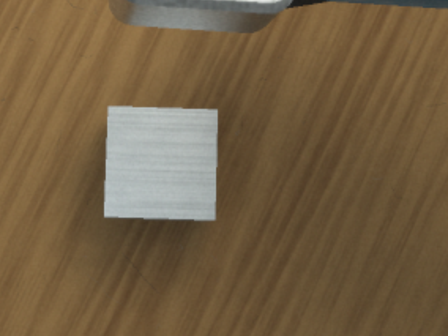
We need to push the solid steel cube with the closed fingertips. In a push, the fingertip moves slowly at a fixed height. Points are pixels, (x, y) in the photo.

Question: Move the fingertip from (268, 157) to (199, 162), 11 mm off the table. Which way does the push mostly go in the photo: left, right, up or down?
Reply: left

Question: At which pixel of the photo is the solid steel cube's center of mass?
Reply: (160, 166)

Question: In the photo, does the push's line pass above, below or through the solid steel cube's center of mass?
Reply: Through it

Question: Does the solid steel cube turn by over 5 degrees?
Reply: No.
